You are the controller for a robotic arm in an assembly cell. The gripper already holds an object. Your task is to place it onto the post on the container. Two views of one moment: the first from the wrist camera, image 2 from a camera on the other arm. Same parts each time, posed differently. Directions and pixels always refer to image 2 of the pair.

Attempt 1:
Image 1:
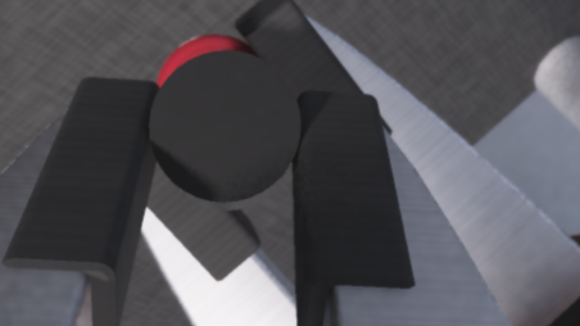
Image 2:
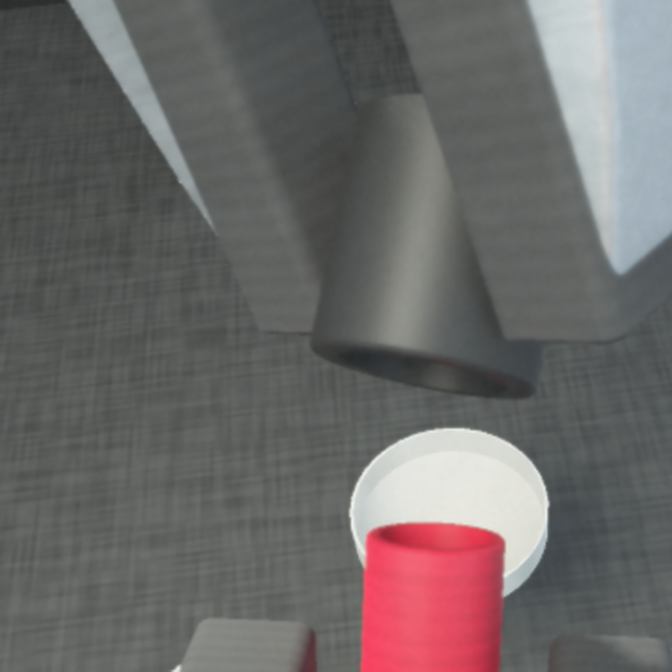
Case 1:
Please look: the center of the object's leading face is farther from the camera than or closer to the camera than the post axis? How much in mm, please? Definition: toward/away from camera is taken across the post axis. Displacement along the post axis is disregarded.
closer, 4.6 mm
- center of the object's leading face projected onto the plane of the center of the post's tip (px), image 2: [415, 547]
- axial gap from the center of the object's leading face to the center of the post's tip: 13.7 mm

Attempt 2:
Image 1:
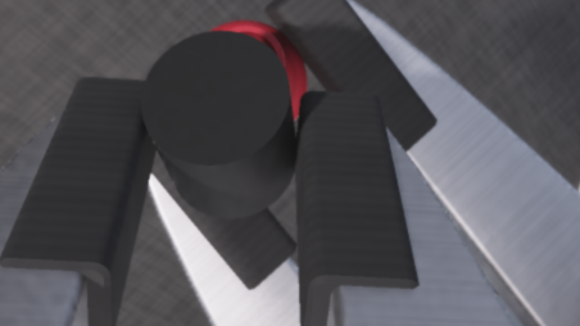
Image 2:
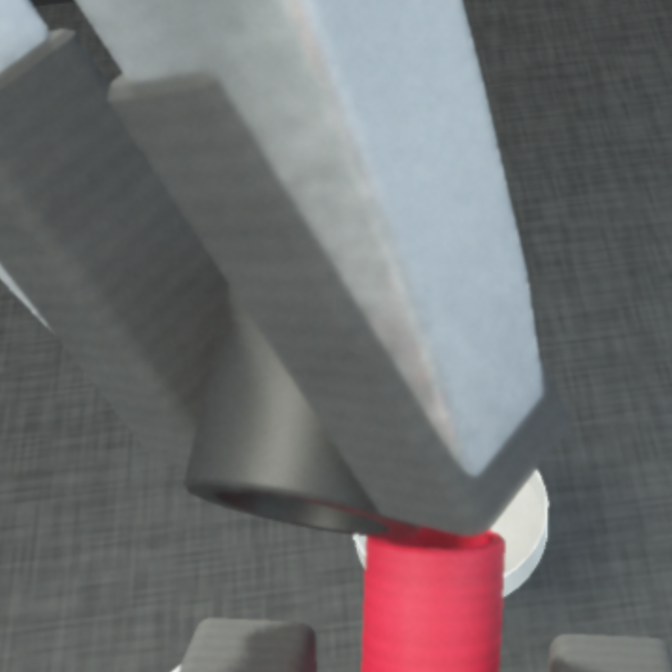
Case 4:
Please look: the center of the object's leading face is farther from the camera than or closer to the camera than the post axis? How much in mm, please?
closer, 8.3 mm
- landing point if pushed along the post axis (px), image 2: [301, 556]
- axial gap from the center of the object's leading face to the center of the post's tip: 3.3 mm

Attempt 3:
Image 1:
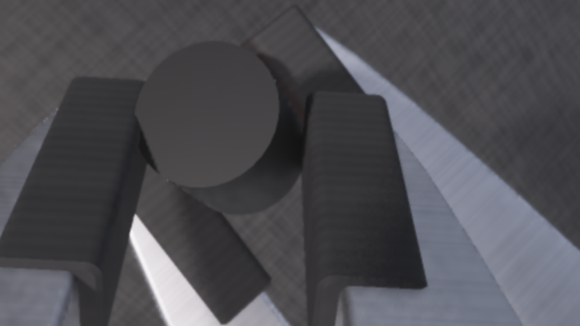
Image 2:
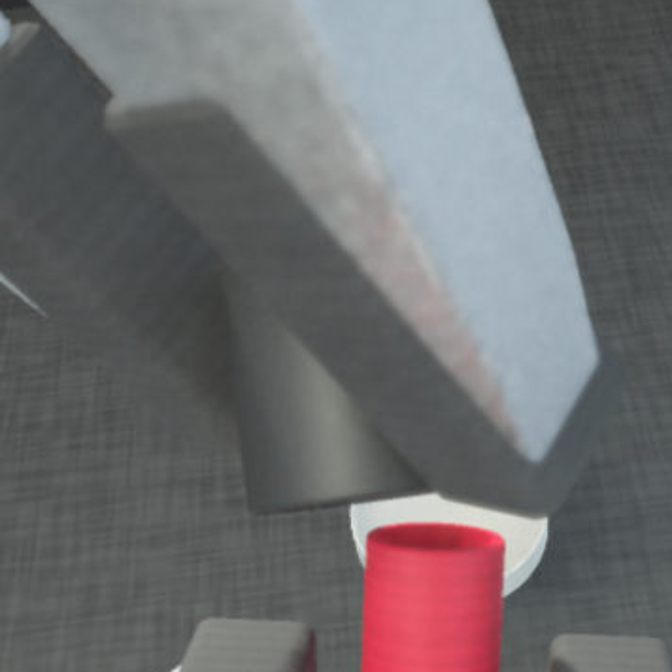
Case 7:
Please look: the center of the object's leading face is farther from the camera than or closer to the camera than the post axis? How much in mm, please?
closer, 10.8 mm
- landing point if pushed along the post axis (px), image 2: [370, 565]
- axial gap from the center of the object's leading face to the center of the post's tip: 4.8 mm

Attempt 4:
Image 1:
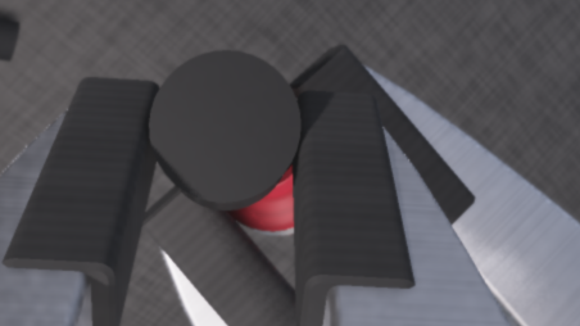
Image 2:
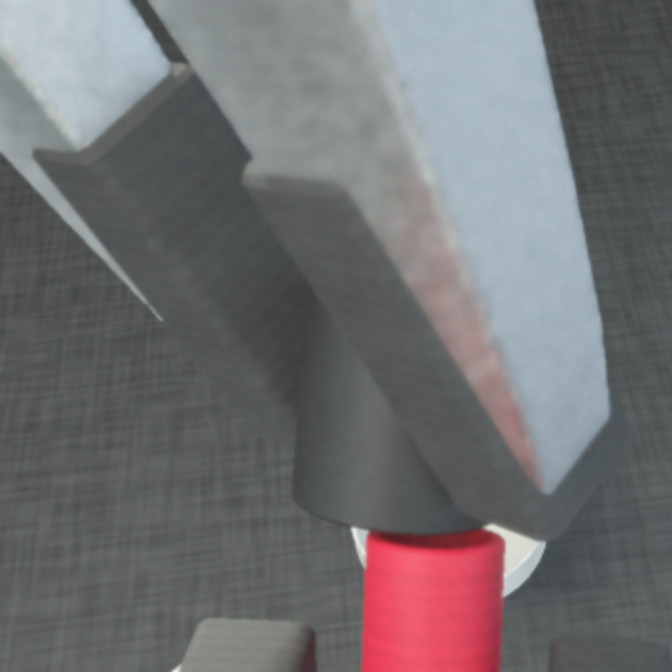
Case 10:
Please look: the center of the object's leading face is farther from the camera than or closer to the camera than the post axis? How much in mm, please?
farther, 3.5 mm
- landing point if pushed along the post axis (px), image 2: [394, 525]
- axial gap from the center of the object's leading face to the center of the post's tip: 1.8 mm
